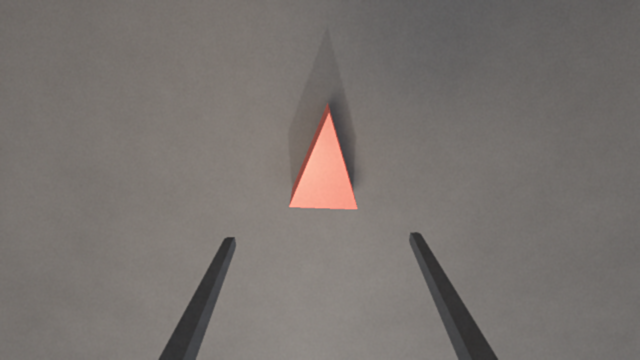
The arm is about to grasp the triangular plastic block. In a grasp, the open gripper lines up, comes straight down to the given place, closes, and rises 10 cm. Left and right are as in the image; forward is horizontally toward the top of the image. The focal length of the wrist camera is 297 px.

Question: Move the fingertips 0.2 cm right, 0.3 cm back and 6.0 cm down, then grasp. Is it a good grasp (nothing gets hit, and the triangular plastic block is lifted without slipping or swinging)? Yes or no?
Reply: No

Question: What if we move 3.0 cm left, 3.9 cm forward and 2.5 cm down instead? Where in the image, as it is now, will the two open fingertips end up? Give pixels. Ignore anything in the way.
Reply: [158, 117] and [325, 113]
